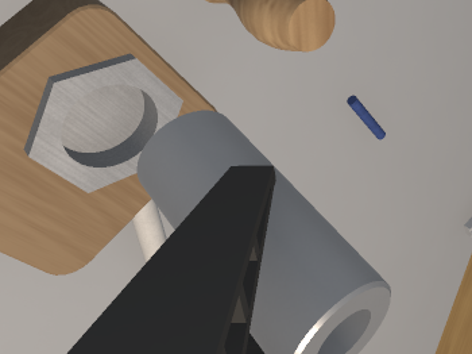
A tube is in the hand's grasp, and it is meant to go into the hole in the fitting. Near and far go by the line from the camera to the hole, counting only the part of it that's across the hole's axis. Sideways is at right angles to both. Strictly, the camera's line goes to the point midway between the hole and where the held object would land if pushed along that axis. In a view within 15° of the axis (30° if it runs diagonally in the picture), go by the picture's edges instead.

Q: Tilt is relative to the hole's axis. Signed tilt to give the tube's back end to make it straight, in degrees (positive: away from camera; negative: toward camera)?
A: -9°

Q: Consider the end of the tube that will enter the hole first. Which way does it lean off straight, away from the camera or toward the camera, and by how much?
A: Toward the camera, 9°

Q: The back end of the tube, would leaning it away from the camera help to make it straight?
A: No

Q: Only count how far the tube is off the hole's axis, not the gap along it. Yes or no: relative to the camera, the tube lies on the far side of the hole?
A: No

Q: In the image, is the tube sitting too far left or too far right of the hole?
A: Right

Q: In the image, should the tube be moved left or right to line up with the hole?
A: Left

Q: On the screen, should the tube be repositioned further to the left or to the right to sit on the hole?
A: It should be repositioned further to the left.
